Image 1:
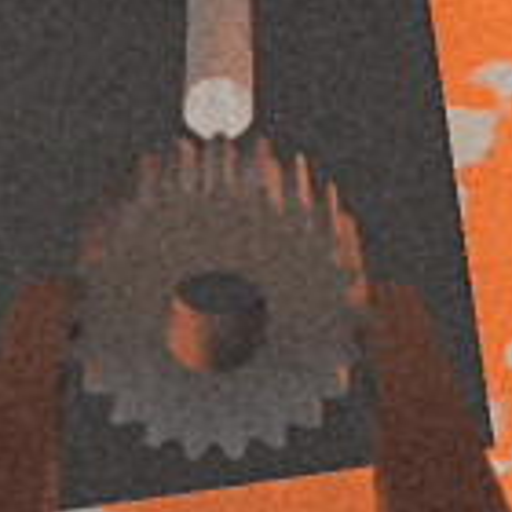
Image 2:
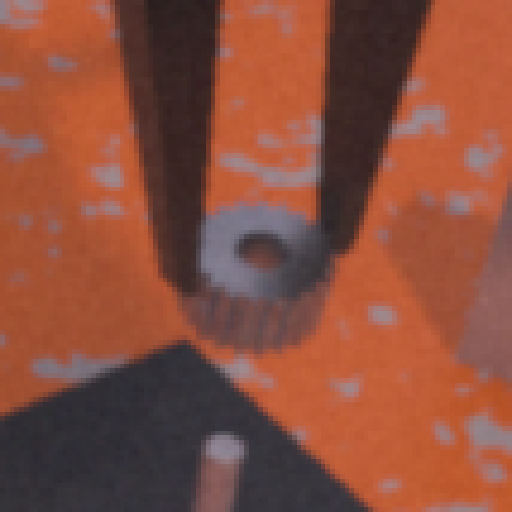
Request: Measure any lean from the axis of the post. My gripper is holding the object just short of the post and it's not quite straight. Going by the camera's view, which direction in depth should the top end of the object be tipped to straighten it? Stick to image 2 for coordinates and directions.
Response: Away from the camera
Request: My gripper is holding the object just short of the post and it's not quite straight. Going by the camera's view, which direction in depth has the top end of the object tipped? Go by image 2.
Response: Toward the camera
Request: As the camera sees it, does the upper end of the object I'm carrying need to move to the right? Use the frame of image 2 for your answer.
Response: No
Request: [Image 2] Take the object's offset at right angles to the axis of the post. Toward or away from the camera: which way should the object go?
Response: Toward the camera
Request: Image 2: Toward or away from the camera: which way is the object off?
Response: Away from the camera
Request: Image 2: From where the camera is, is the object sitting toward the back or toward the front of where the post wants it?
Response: back
